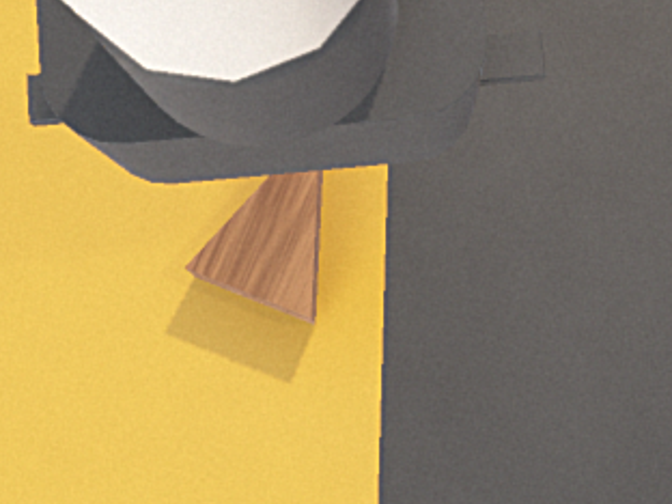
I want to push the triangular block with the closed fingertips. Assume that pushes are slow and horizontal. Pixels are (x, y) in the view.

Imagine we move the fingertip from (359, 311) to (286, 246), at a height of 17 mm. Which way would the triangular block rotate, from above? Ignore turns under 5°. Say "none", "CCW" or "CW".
CW
